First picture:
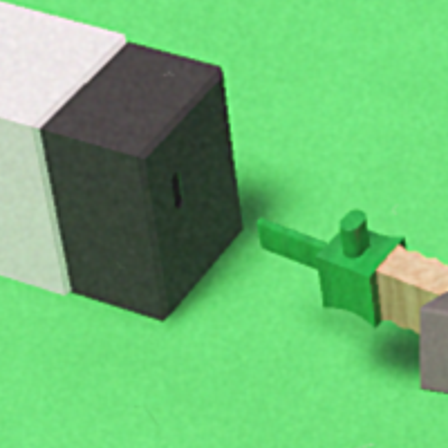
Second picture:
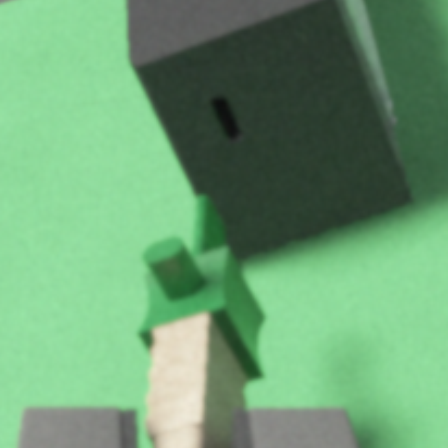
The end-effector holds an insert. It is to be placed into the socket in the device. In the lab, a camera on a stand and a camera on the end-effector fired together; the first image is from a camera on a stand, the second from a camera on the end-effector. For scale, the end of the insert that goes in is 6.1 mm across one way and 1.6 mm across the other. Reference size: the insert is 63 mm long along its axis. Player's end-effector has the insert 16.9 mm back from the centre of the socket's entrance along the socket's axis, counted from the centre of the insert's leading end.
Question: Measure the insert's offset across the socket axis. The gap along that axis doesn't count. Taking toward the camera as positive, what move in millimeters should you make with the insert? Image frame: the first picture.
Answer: -2 mm
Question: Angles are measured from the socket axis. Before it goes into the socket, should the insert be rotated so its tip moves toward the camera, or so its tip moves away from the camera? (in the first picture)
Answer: It should be rotated so its tip moves toward the camera.
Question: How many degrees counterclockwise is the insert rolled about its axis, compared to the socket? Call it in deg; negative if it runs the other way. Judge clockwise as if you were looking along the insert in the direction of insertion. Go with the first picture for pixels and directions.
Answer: 3
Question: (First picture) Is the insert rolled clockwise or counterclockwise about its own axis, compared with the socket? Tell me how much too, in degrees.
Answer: 3 degrees counterclockwise
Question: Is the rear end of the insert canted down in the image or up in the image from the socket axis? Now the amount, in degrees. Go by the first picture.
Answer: 4 degrees down
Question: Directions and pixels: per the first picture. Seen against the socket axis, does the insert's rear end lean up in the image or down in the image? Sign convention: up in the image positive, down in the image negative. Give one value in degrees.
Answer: -4
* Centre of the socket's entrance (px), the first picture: (177, 189)
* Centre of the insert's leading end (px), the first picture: (261, 233)
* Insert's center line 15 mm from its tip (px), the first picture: (342, 264)
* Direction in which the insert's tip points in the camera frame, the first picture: [-0.86, -0.32, 0.40]
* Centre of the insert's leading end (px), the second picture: (210, 214)
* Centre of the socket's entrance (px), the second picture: (226, 119)
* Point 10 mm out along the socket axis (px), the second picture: (232, 166)
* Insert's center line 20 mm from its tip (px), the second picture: (203, 332)
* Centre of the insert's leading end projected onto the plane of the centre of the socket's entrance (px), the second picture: (202, 132)
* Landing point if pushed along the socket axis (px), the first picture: (167, 205)
